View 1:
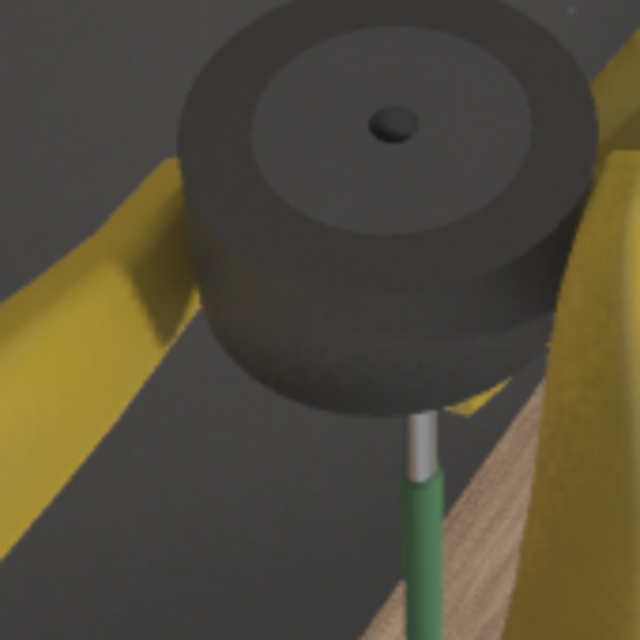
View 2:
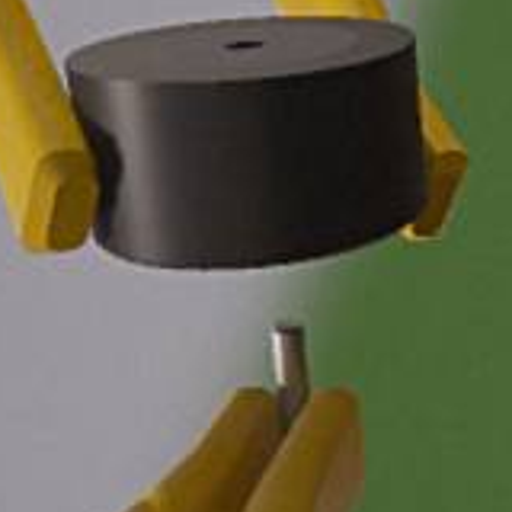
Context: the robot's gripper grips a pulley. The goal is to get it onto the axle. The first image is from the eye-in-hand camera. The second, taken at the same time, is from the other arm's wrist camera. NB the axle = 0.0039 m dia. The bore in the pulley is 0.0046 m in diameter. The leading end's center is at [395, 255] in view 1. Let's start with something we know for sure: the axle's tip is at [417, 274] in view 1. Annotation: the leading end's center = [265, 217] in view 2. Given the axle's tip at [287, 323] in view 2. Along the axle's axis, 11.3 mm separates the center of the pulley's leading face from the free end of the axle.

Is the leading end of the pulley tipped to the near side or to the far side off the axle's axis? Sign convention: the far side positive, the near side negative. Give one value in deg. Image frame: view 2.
-1
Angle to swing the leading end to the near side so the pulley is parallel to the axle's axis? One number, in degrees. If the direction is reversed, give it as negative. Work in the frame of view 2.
-1
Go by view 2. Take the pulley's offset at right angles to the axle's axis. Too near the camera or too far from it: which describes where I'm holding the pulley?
Too far from it.
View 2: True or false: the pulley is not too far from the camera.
False
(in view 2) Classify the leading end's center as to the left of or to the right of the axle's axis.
Left
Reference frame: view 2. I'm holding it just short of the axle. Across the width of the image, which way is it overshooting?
To the left.
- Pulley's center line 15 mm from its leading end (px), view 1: [394, 162]
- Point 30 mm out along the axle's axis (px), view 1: [414, 89]
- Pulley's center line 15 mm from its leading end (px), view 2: [250, 94]
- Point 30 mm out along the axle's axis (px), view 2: [263, 73]
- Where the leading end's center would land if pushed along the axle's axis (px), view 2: [274, 306]
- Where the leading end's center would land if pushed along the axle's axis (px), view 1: [397, 320]
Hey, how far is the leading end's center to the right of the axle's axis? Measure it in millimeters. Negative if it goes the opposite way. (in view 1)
-2.2
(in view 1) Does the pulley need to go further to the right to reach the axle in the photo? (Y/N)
Y
